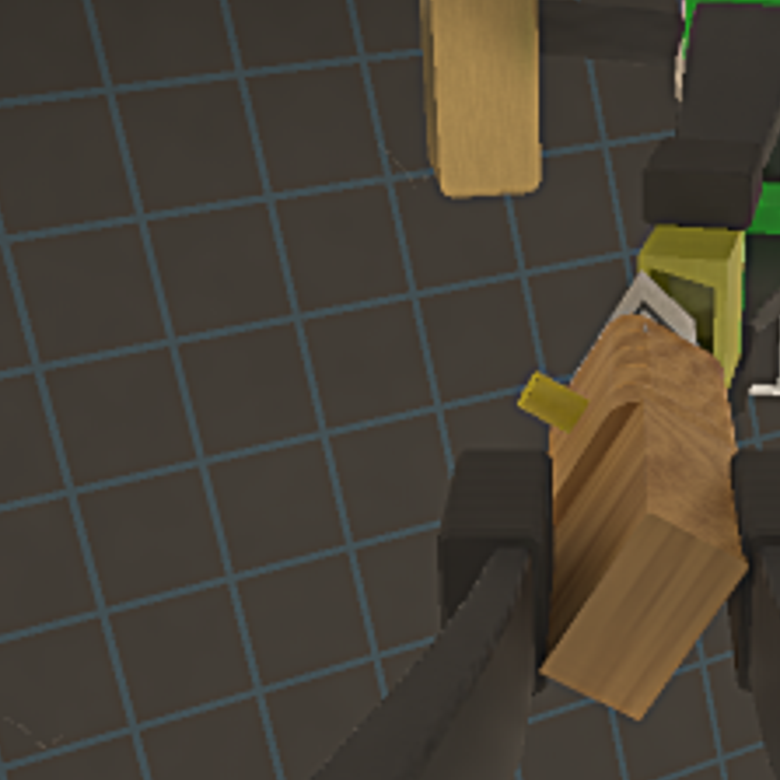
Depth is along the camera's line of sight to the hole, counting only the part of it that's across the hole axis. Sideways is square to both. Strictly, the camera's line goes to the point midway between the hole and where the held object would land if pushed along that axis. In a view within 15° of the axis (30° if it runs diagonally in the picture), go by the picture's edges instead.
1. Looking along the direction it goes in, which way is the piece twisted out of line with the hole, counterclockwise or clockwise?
It's twisted 30.8° clockwise out of line.
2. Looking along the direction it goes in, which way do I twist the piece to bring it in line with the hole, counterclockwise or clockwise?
Twist it 30.8° counterclockwise.
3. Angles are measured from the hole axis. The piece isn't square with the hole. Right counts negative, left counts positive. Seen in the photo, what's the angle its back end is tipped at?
-9.8°
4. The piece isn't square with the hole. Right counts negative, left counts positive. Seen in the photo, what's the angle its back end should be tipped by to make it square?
9.8°
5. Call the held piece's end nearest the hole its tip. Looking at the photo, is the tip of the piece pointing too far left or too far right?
It's pointing too far left.
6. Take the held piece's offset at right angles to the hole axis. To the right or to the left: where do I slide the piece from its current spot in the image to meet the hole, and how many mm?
To the right, 5 mm
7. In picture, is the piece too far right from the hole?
No
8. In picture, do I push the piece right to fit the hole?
Yes
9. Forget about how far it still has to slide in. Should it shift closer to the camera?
No
